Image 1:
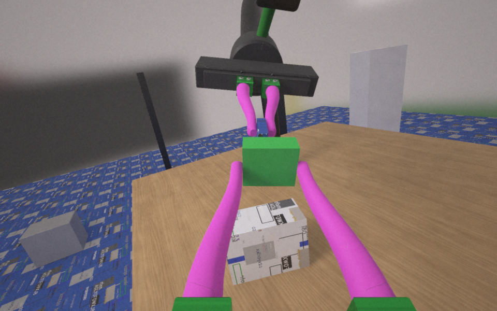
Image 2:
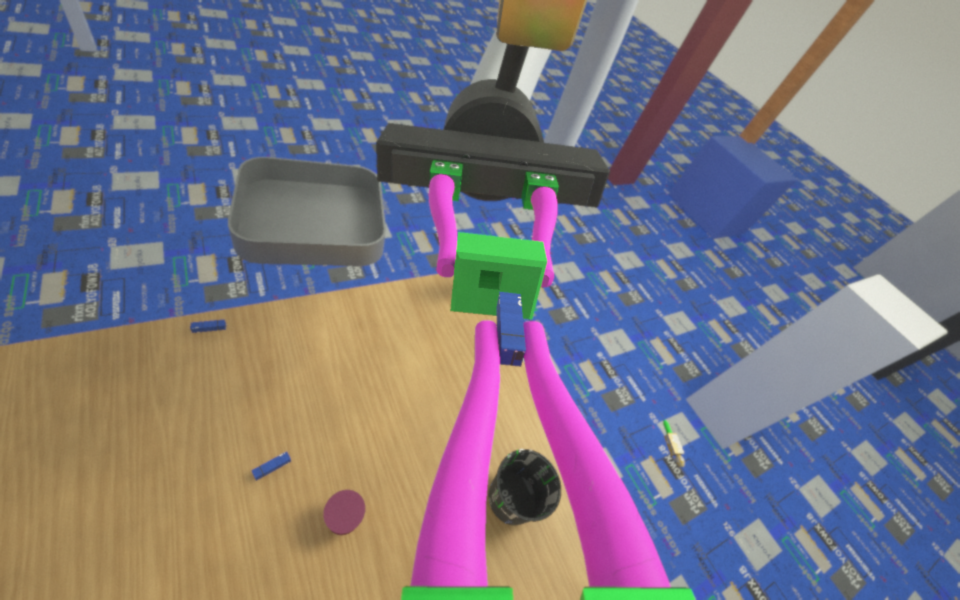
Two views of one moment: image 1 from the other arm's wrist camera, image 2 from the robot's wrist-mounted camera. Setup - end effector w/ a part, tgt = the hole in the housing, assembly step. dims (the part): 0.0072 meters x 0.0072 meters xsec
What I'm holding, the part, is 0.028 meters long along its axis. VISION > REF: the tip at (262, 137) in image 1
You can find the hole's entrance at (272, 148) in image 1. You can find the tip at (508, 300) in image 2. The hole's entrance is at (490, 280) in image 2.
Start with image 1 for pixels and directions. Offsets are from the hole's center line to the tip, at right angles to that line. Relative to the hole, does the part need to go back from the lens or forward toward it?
Back from the lens, 2 mm.

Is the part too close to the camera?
Yes.
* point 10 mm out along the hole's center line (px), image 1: (271, 141)
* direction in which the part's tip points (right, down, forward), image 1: [0.00, 0.53, -0.85]
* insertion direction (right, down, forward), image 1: [0.00, 0.53, -0.85]
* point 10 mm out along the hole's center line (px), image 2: (490, 296)
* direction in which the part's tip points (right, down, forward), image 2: [0.02, -0.62, 0.79]
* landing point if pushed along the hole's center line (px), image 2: (506, 278)
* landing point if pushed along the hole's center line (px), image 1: (263, 147)
